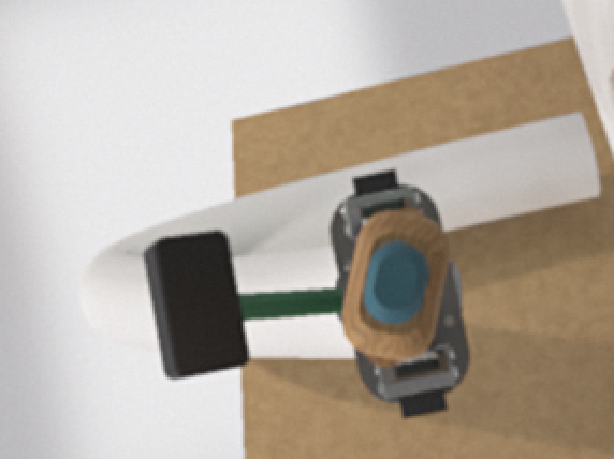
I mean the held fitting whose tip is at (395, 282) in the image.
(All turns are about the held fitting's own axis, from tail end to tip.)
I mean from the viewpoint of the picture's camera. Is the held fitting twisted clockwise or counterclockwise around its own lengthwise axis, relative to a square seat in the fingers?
clockwise
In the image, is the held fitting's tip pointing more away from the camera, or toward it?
toward
